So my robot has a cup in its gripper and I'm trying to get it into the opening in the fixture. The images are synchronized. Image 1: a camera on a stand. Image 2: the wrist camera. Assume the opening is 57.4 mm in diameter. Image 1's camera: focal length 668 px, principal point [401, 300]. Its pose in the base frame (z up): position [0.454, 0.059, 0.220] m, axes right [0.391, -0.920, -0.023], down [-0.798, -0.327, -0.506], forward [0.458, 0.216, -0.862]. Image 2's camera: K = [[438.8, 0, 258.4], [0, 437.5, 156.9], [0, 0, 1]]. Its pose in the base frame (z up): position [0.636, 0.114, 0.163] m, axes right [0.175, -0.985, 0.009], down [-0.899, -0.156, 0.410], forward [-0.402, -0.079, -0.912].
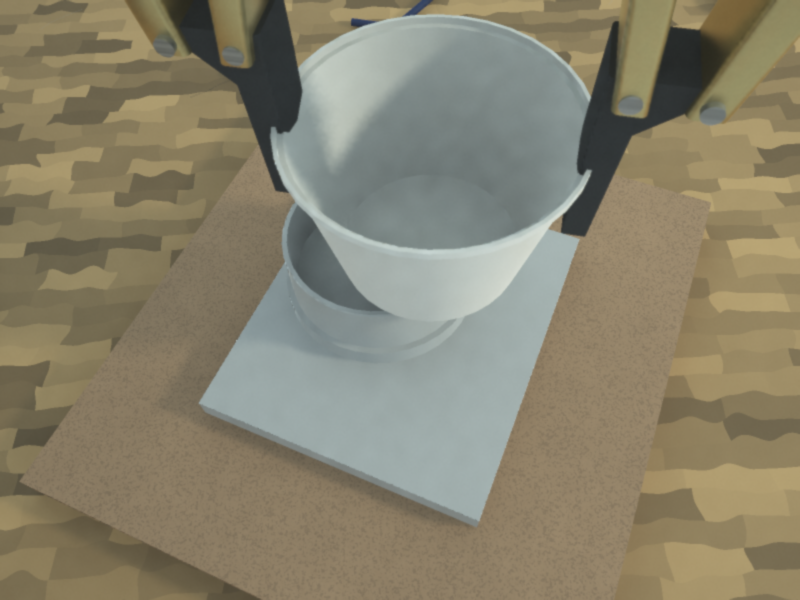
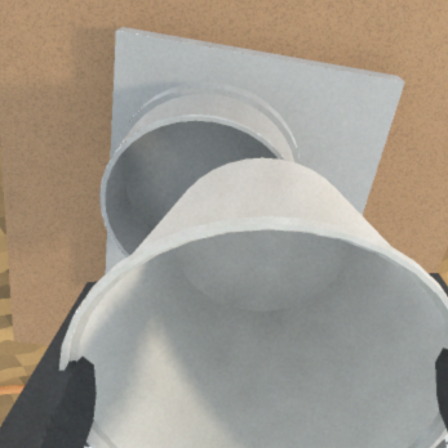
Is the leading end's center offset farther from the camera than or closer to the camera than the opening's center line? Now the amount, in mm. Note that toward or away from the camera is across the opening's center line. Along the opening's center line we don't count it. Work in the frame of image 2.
Farther, 4.0 mm
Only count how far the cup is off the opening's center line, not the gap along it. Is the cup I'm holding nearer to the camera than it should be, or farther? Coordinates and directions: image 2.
It's farther than it should be.
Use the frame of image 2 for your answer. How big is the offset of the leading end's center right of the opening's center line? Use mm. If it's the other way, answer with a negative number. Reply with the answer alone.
18.8
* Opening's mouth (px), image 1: [377, 232]
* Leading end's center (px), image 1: [430, 242]
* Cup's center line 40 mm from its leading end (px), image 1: [432, 148]
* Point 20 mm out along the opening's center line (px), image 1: [373, 191]
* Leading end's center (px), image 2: [262, 241]
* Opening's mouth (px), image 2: [201, 210]
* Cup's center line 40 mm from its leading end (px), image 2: [264, 352]
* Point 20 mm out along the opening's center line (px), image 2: [192, 250]
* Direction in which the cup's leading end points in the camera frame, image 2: [-0.01, -0.41, 0.91]
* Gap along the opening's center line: 7.7 mm
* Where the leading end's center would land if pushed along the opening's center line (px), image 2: [261, 226]
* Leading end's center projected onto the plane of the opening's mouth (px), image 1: [430, 257]
